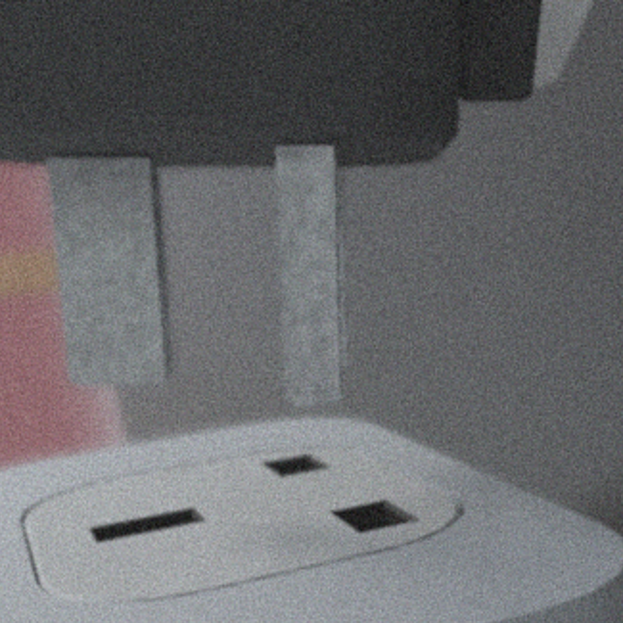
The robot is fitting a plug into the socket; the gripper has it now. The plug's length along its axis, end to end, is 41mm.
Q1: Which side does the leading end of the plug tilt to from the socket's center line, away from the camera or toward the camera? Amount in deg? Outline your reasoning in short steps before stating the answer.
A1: If it were straight, the plug would be seen about 81° from end-on
It's seen about 83° from end-on
Its tail end leans 83 - 81 = 2° away from the camera, so its leading end points toward the camera
Answer: Toward, 2°

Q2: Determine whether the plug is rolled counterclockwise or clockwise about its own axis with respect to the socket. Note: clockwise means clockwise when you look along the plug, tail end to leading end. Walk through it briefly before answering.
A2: Across its leading end, its midline runs from (76, 383) to (344, 381)
Matched to the socket, that would run from (71, 390) to (337, 375)
So it's rolled about 21° clockwise
Answer: Clockwise
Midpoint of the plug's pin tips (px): (211, 382)
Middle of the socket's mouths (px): (231, 507)
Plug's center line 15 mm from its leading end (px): (199, 199)
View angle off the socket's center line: 75°
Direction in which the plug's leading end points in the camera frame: [0.00, 0.96, 0.29]
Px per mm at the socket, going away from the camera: 3.0
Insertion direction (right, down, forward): [0.09, 0.94, 0.33]
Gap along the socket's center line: 11.3 mm
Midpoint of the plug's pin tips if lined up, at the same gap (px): (211, 382)
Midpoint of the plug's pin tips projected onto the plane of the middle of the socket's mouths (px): (230, 507)
